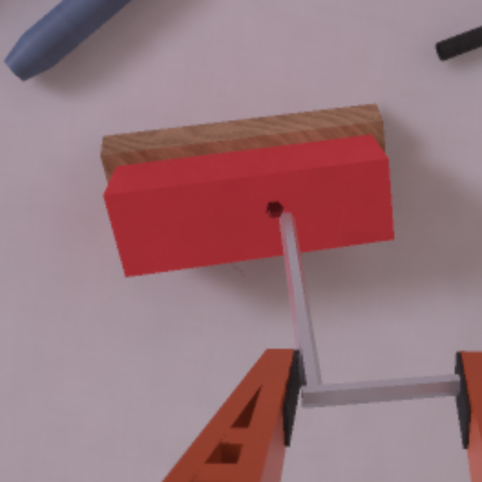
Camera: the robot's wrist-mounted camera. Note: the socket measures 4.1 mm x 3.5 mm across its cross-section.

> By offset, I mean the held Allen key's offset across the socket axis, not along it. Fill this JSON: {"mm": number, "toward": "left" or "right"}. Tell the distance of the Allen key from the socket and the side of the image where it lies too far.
{"mm": 2.1, "toward": "right"}
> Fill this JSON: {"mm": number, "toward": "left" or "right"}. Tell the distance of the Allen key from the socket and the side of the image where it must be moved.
{"mm": 2.1, "toward": "left"}
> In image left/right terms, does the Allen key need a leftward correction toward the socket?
Yes
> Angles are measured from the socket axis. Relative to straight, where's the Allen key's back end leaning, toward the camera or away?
It's leaning away from the camera.
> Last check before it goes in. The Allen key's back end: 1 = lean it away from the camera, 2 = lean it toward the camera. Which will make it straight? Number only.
2
